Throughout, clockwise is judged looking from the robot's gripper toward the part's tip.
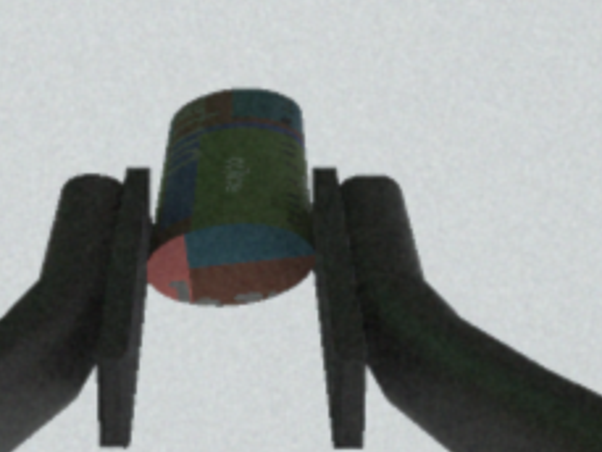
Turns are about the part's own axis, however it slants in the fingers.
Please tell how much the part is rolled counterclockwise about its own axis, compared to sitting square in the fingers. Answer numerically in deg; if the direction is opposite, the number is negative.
7.1
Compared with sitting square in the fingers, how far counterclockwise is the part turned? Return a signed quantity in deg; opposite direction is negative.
7.1
